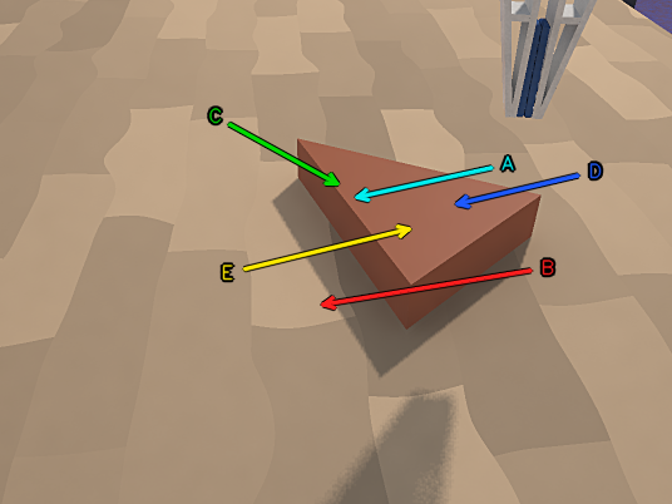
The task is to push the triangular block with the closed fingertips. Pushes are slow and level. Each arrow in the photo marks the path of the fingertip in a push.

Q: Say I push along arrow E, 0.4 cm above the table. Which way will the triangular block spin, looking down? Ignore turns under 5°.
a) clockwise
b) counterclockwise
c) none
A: c
